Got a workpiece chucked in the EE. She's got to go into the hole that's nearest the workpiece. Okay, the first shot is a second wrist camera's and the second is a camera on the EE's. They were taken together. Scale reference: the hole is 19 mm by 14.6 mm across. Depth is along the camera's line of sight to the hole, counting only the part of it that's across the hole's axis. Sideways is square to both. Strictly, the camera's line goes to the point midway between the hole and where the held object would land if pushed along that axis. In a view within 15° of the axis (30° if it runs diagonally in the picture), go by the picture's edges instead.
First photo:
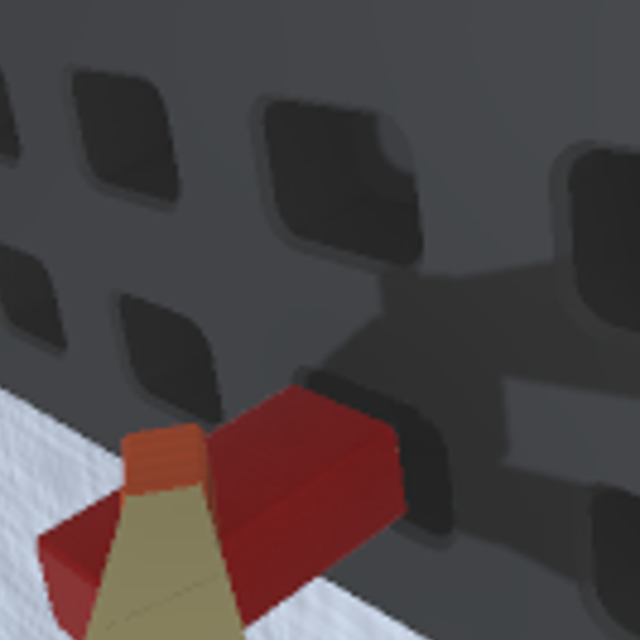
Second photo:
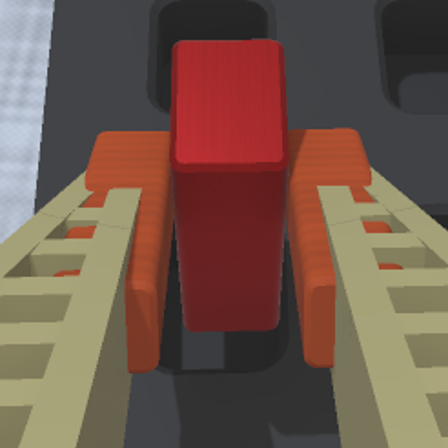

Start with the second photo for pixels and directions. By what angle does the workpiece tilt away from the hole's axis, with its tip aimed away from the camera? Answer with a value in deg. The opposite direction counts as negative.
0

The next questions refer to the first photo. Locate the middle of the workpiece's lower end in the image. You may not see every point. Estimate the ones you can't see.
(348, 445)

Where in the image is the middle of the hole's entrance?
(369, 455)

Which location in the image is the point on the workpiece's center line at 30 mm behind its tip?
(113, 600)

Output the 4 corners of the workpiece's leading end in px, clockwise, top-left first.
(295, 385), (395, 428), (406, 509), (307, 460)

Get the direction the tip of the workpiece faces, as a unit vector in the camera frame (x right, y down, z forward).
[0.79, -0.35, 0.51]

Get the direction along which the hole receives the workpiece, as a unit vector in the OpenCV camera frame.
[0.78, -0.35, 0.51]

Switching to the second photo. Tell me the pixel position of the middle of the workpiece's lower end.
(230, 273)

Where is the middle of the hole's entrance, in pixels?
(213, 286)

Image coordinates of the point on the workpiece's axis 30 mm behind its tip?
(229, 118)

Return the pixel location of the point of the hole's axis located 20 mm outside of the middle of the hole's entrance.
(210, 194)

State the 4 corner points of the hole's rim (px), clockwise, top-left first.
(150, 215), (275, 213), (280, 363), (145, 366)

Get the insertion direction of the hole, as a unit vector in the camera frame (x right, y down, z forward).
[-0.07, 0.57, 0.82]

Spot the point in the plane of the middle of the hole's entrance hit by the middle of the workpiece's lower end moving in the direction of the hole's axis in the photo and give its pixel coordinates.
(230, 281)

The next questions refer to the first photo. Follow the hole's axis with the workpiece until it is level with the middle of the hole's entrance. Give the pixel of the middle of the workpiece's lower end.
(362, 436)

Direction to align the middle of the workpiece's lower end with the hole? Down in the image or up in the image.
Down
